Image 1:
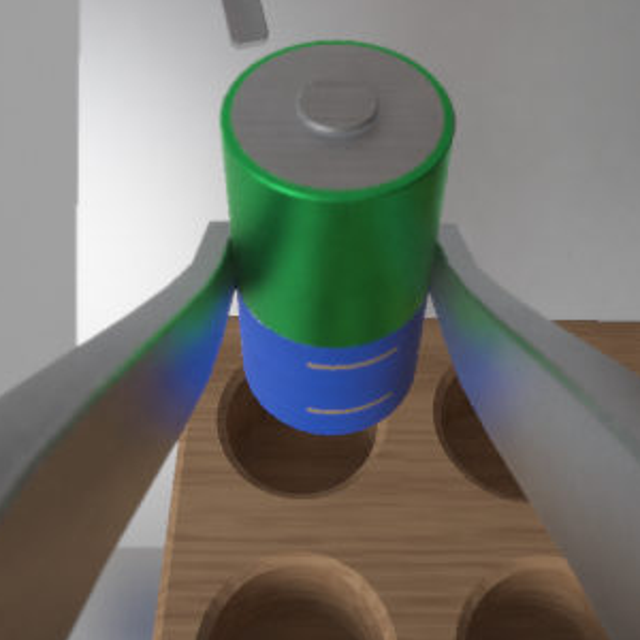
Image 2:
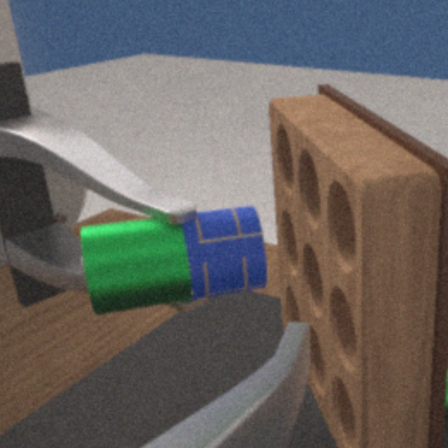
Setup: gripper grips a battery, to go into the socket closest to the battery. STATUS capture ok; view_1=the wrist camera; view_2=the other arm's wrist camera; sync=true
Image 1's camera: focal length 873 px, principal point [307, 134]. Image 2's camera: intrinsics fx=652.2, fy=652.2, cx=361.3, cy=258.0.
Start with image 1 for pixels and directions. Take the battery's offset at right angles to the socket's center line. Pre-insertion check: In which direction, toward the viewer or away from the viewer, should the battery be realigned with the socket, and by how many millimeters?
Away from the viewer, 3.8 mm
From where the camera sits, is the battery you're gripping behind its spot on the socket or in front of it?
In front
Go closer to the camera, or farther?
Farther.
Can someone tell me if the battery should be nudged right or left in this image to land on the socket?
It should be nudged left.
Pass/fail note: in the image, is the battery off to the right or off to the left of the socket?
Off to the right
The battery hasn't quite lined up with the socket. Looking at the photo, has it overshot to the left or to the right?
It has overshot to the right.
